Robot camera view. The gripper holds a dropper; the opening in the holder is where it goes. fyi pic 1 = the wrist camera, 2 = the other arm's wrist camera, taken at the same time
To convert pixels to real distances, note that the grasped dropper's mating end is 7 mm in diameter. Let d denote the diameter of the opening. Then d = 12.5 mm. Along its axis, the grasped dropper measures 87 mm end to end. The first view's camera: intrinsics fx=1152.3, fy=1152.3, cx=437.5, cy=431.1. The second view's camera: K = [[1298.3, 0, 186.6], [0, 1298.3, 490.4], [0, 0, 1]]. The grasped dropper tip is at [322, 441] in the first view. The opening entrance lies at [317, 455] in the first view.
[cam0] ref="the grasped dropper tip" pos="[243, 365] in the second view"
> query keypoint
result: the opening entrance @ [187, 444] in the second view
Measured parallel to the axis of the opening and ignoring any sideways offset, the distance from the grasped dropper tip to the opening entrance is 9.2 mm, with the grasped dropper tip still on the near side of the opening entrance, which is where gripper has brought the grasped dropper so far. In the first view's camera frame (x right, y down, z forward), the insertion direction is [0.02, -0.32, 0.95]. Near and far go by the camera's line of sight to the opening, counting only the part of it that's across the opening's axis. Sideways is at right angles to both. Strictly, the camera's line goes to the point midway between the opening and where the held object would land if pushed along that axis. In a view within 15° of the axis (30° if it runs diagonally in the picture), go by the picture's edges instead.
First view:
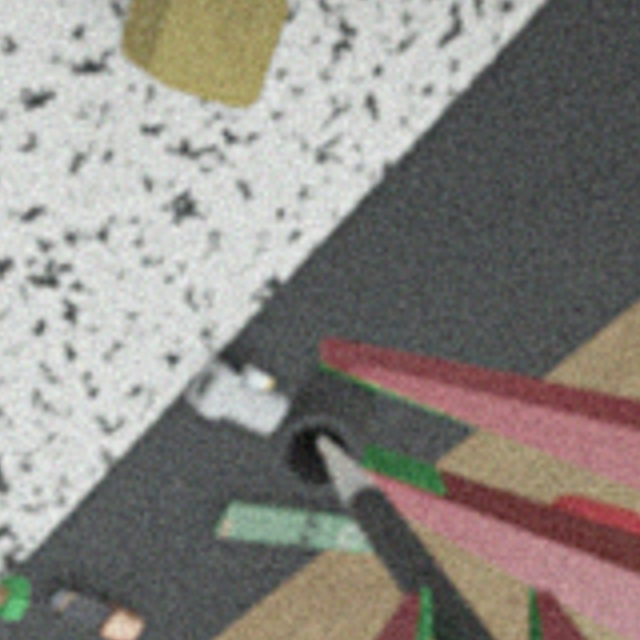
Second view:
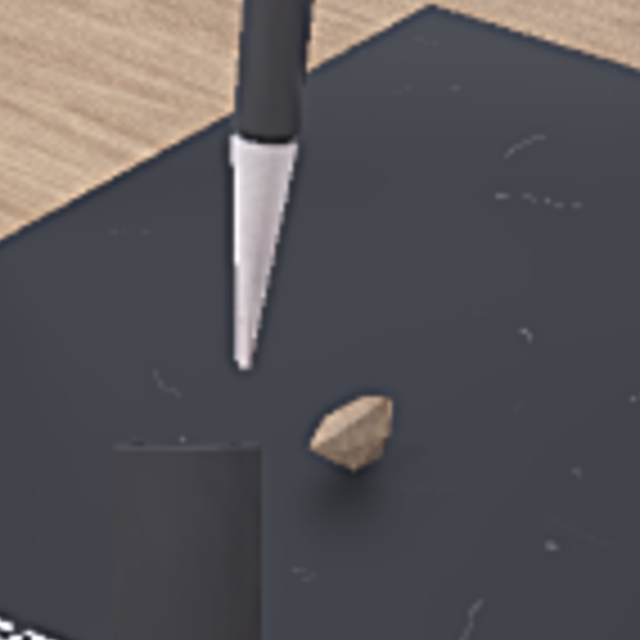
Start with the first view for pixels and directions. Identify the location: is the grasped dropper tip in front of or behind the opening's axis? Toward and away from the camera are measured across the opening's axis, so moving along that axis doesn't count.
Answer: In front
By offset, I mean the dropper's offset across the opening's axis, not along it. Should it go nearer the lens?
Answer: No
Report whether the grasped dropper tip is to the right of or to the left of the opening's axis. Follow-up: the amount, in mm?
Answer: 0.0 mm
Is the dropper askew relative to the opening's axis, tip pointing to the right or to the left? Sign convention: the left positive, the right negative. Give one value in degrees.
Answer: 23
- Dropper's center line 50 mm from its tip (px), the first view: [416, 573]
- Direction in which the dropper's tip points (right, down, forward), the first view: [-0.36, -0.38, 0.85]
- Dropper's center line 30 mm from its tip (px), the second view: [269, 99]
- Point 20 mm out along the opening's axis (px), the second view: [187, 270]
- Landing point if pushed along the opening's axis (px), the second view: [243, 444]
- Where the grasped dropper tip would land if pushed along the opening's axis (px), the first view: [328, 425]
